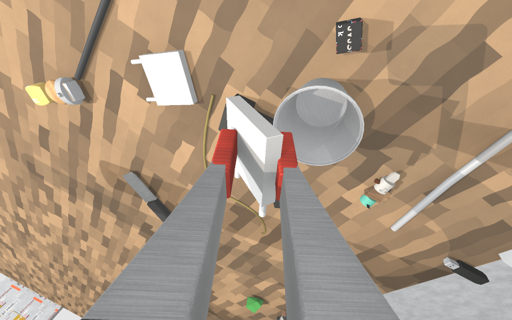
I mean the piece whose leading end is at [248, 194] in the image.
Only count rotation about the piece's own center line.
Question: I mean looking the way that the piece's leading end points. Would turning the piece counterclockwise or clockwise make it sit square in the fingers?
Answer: Clockwise
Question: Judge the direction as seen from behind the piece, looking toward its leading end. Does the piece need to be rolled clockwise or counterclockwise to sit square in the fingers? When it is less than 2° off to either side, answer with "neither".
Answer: Clockwise
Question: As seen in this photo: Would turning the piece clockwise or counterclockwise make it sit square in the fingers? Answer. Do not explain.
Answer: Clockwise
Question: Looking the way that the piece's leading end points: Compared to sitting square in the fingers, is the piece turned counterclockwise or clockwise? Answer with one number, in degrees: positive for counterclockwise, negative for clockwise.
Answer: 28
